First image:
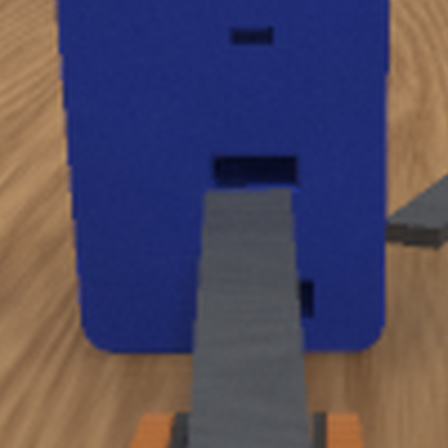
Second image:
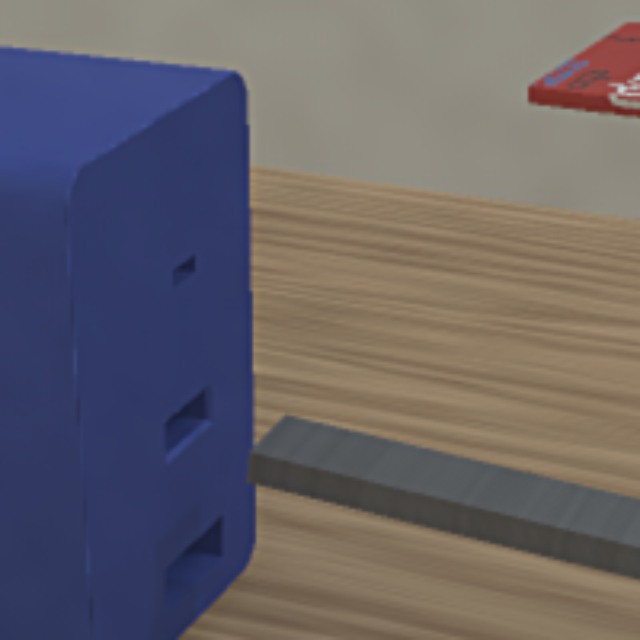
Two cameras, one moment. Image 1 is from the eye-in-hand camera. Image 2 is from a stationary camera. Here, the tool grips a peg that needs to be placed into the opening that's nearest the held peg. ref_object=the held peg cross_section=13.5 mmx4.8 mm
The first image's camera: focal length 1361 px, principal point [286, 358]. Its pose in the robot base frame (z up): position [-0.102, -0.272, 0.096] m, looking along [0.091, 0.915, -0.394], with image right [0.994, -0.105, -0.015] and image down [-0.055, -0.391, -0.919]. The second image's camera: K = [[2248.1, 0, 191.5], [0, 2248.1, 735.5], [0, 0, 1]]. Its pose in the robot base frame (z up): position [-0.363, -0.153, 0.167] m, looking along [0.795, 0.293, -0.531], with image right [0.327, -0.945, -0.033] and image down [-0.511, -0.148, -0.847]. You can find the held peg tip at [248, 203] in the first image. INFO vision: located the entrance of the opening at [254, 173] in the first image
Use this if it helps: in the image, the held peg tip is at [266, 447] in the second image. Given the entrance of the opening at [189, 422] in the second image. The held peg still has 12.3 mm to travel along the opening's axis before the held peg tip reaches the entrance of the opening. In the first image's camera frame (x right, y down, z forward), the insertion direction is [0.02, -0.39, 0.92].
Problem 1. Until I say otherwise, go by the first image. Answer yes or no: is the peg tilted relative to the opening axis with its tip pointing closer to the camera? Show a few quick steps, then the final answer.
If it were straight, the peg would be seen about 17° from end-on
It's seen about 22° from end-on
Its back end leans 22 - 17 = 5° farther from the camera, so its tip points closer to the camera
Answer: yes

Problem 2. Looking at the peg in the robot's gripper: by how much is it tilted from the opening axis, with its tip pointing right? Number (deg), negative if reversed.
-3

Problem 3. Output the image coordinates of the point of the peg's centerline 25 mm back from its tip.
[248, 269]

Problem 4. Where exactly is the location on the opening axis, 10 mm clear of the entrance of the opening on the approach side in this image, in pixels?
[251, 190]

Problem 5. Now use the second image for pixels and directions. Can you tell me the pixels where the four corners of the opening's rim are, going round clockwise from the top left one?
[166, 425], [209, 388], [210, 420], [168, 458]

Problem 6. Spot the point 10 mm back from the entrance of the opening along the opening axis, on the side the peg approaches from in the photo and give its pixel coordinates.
[252, 434]

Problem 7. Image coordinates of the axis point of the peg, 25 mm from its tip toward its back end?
[434, 488]

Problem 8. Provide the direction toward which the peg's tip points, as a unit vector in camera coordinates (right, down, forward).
[-0.91, -0.26, 0.31]

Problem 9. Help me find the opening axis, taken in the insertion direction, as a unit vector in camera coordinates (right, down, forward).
[-0.90, -0.21, 0.39]

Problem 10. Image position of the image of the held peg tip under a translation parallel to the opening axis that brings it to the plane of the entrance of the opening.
[187, 434]

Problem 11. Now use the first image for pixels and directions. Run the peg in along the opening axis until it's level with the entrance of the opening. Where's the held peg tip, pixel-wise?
[251, 182]
